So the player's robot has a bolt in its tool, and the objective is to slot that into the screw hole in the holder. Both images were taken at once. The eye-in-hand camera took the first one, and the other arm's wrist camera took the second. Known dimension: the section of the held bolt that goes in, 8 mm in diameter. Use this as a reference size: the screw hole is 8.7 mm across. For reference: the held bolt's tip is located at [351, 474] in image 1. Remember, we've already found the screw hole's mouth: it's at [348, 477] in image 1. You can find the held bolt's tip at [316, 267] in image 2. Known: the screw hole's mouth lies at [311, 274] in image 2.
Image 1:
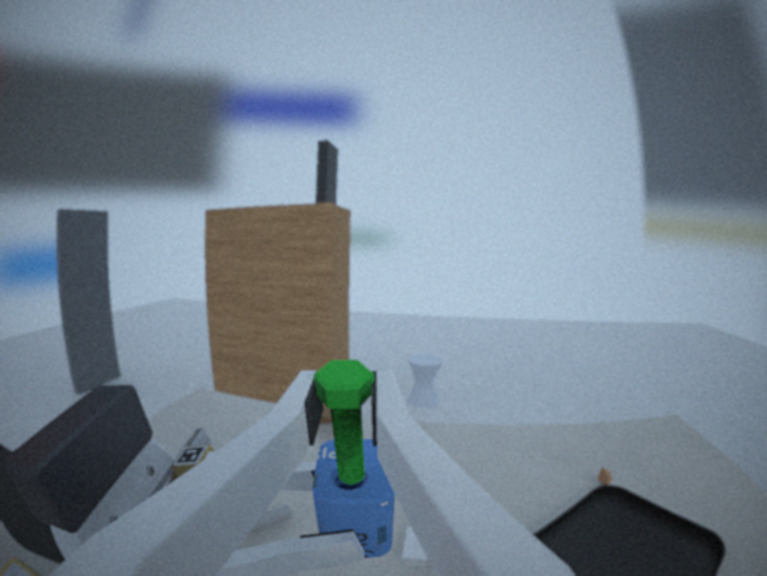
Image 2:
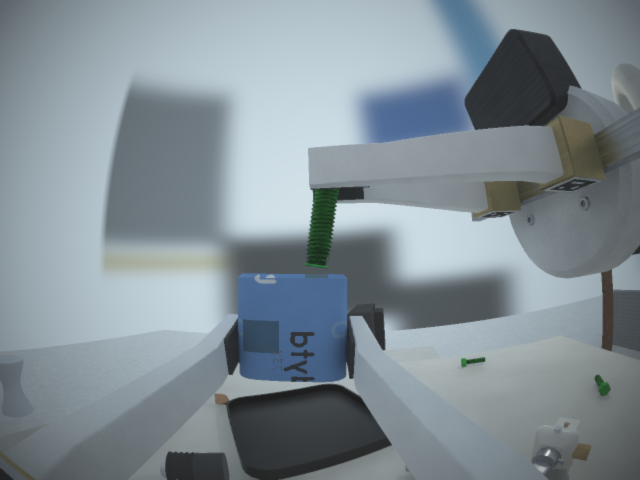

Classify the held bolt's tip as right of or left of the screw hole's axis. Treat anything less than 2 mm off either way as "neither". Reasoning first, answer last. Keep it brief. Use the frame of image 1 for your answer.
Leading end at [351, 474], screw hole at [348, 477]
Gap along the axis ≈ 2.4 mm
Pushed straight in, it lands at [351, 480]
Its miss has a component of 2.9 px right
Scale that way ≈ 3.36 px/mm
Offset = 2.9 / 3.36 = 0.9 mm
So: neither
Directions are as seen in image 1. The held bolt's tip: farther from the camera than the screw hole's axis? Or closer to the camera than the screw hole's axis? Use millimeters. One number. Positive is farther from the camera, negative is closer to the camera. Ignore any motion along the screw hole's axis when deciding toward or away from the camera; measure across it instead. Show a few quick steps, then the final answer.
Image 1: leading end at [351, 474], screw hole at [348, 477]
Image 2: leading end at [316, 267], screw hole at [311, 274]
Let g be the gap along the axis, d the offset away from image 1's camera, and s the offset to the right in image 1
s ≈ 0.9 mm
In image 1 it looks 0.7 mm out along the axis: 0.73 g + 0.68 d = 0.7
In image 2 it looks 1.5 mm across the axis (right is positive): -1.0 d - 0.02 s = 1.5
Solving: g = 2.4 mm, d = -1.5 mm
So: -1.5
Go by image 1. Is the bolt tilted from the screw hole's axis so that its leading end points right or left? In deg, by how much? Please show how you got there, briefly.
Leading end at [351, 474]
30 mm back along its center line: [344, 395]
If it were straight, that would be at [348, 387]
The difference has a component of 4.0 px left
At about 4.03 px/mm, that's 4.0 / 4.03 = 1.0 mm
Its rear end leans asin(1.0 / 30) = 2° that way, so its leading end points right
So: 2° right
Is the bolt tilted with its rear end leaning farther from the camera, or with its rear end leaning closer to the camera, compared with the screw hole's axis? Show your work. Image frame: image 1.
If it were straight, the bolt would be seen about 48° from end-on
It's seen about 40° from end-on
Its rear end leans 48 - 40 = 8° closer to the camera, so its leading end points farther from the camera
So: closer
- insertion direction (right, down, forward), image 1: [-0.02, 0.98, 0.20]
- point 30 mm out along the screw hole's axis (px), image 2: [312, 179]
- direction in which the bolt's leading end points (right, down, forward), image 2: [-0.13, 0.99, -0.11]
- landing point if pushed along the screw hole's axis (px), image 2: [316, 274]
